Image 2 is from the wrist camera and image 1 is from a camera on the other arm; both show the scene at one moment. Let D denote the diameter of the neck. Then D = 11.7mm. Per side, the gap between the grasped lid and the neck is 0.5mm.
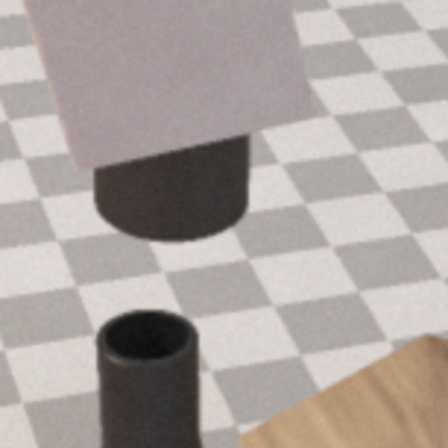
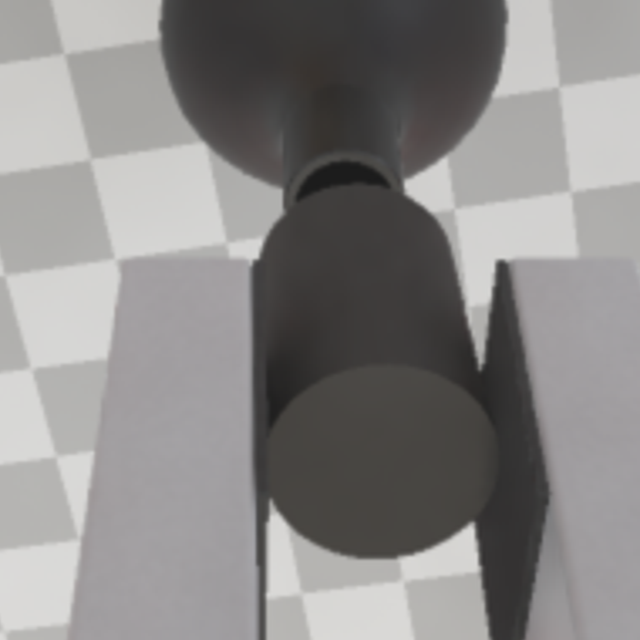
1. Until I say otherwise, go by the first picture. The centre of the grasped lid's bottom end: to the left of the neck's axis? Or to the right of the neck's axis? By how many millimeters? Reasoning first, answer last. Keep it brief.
Leading end at (171, 201), neck at (147, 336)
Gap along the axis ≈ 17.4 mm
Pushed straight on, it lands at (175, 335)
Its miss has a component of 28.1 px right
Scale that way ≈ 8.87 px/mm
Offset = 28.1 / 8.87 = 3.2 mm
Final answer: right, 3.2 mm
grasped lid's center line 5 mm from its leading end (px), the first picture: (171, 162)
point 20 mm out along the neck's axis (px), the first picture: (141, 181)
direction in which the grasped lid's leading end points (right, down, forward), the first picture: [-0.06, 0.81, 0.59]
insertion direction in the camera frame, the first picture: [-0.03, 0.82, 0.57]
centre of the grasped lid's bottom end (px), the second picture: (355, 270)
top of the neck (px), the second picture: (344, 205)
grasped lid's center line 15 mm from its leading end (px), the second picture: (367, 365)
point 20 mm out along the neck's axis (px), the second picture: (352, 318)
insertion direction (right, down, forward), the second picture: [0.03, -0.46, 0.89]
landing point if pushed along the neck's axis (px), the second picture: (348, 175)

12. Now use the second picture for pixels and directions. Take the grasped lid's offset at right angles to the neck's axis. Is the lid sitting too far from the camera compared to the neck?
No

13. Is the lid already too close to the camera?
Yes
